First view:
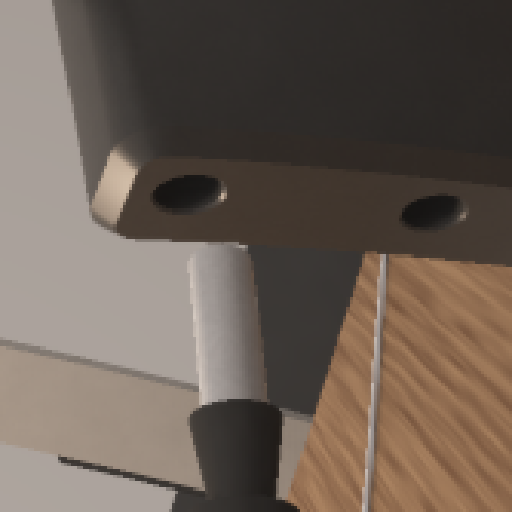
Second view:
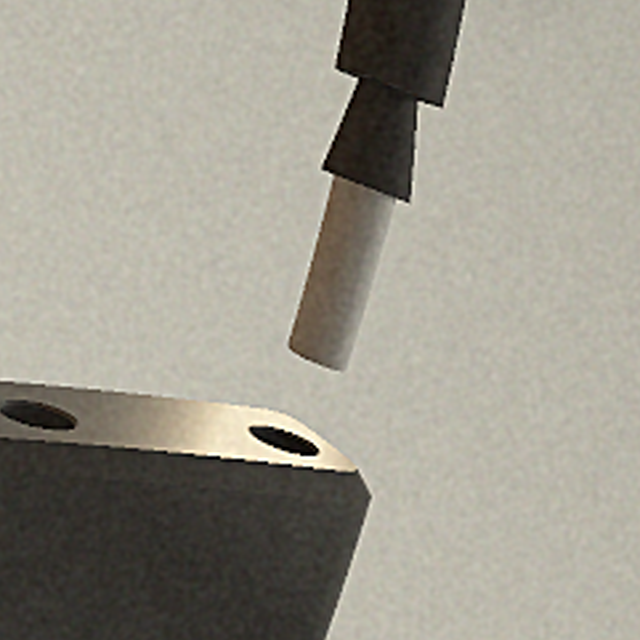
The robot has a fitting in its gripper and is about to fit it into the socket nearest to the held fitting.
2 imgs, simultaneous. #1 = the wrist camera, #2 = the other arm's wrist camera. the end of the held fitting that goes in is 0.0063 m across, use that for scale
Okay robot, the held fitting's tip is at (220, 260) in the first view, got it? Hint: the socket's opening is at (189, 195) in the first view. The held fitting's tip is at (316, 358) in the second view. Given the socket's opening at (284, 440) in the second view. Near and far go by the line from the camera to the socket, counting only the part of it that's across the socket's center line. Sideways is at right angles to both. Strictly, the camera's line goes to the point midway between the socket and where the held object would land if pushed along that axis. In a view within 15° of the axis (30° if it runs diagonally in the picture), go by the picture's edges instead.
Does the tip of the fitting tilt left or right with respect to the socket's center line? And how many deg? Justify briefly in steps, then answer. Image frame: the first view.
Tip at (220, 260)
20 mm back along its center line: (237, 443)
If it were straight, that would be at (252, 445)
The difference has a component of 14.2 px left
At about 10.59 px/mm, that's 14.2 / 10.59 = 1.3 mm
Its rear end leans asin(1.3 / 20) = 4° that way, so its tip points right
Answer: Right, 4°
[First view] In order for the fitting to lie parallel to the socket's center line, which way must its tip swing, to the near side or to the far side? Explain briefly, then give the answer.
If it were straight, the fitting would be seen about 61° from end-on
It's seen about 59° from end-on
Its rear end leans 61 - 59 = 2° to the near side, so its tip points to the far side
Answer: Near side
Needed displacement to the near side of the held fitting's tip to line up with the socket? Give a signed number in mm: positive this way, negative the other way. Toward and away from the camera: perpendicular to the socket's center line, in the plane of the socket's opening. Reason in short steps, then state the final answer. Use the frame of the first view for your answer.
The first view: tip at (220, 260), socket at (189, 195)
The second view: tip at (316, 358), socket at (284, 440)
Let g be the gap along the axis, d the offset away from the first view's camera, and s the offset to the right in the first view
s ≈ 1.8 mm
In the first view it looks 6.9 mm out along the axis: 0.85 g + 0.52 d = 6.9
In the second view it looks 1.3 mm across the axis (right is positive): -0.85 d - 0.53 s = 1.3
Solving: g = 9.7 mm, d = -2.7 mm
Answer: -2.7
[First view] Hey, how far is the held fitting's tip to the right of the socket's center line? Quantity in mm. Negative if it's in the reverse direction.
1.8
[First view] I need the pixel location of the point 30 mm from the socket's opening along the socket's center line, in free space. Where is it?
(235, 461)
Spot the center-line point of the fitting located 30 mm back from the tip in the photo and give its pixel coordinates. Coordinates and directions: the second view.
(394, 59)
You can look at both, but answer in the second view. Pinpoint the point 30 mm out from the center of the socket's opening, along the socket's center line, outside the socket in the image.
(345, 147)
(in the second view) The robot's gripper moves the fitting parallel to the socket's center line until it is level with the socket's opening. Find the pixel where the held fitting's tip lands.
(293, 451)
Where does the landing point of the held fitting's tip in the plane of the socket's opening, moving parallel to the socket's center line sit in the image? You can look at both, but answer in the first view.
(203, 179)
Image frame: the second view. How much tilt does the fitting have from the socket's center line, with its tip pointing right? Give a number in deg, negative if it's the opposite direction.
-4
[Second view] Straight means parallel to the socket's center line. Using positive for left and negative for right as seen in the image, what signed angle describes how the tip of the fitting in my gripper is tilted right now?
4°
